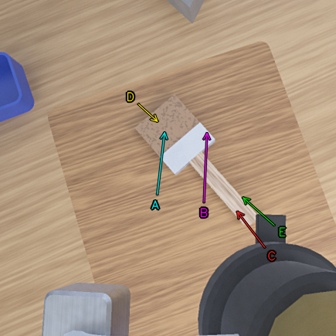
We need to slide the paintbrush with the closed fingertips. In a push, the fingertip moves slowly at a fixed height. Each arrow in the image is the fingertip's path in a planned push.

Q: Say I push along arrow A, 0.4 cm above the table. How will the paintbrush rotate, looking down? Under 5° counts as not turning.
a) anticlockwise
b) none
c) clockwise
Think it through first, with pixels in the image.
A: The push goes from [157, 194] to [164, 132].
In the image, it goes mostly up.
The center of mass is at [191, 153].
The push's line passes left of the center of mass.
Pushing up, left of the center of mass, turns it clockwise.
Answer: c
